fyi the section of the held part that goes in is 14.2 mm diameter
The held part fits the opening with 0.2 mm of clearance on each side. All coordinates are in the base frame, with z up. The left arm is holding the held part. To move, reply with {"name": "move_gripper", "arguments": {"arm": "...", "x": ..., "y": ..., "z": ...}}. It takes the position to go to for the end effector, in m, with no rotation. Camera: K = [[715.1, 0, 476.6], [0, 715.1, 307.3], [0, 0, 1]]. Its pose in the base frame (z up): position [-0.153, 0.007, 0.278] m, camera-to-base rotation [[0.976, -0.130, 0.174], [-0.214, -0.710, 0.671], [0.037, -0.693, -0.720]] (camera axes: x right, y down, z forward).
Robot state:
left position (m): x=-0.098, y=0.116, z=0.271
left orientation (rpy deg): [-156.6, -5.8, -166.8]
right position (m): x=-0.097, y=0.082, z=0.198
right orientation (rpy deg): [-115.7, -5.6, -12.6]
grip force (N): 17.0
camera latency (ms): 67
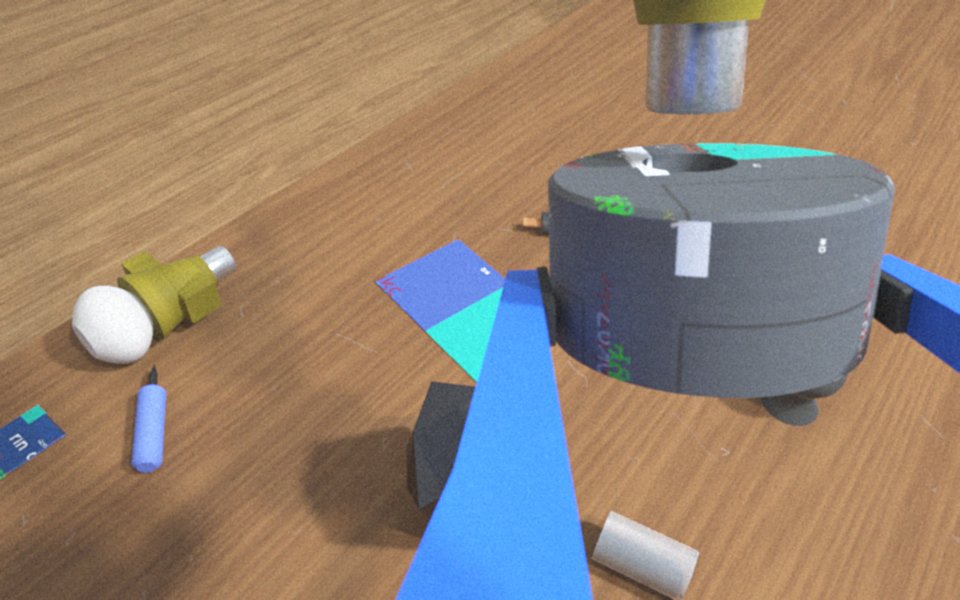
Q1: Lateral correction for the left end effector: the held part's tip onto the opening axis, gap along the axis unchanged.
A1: {"name": "move_gripper", "arguments": {"arm": "left", "x": -0.098, "y": 0.116, "z": 0.271}}
